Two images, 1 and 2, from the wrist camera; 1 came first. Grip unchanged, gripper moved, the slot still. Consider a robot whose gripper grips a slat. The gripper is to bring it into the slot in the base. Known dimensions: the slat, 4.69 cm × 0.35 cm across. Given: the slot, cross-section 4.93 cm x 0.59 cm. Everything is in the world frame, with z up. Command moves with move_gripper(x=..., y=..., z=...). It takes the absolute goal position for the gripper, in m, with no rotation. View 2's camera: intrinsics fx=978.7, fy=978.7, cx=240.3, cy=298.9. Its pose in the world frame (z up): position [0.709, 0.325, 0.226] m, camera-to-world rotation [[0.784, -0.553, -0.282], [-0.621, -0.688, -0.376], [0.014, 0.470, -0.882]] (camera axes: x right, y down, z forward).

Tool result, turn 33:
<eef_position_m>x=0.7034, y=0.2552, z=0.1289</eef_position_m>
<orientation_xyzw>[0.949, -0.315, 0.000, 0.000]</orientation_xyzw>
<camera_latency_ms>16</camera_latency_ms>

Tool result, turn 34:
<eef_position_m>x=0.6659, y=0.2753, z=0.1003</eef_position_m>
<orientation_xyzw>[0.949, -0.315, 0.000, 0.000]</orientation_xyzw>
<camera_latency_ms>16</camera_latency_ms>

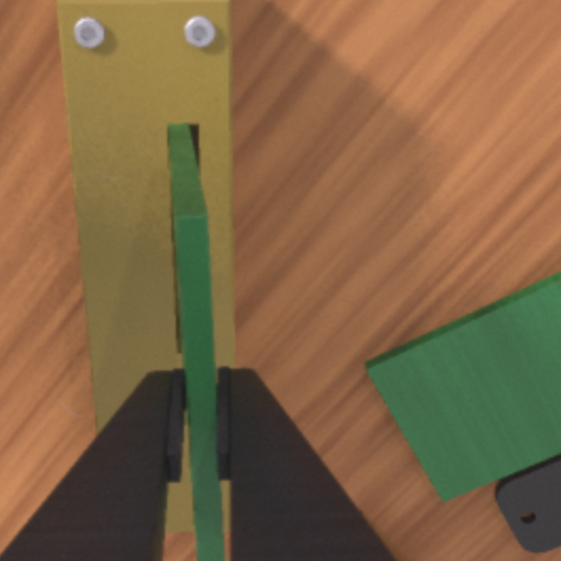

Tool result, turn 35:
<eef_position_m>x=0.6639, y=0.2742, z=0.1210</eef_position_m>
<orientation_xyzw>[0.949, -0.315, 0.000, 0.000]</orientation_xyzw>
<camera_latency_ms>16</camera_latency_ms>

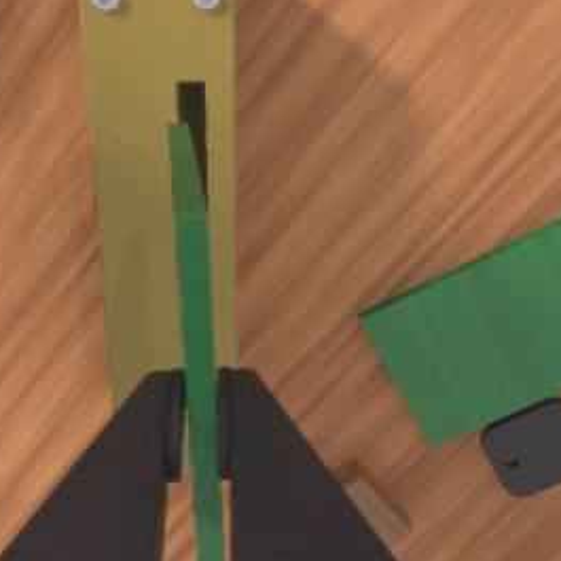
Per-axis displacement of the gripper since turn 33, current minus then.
x=-0.0395, y=0.0190, z=-0.0079

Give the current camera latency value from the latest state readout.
16 ms

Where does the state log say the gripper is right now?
x=0.6639, y=0.2742, z=0.1210
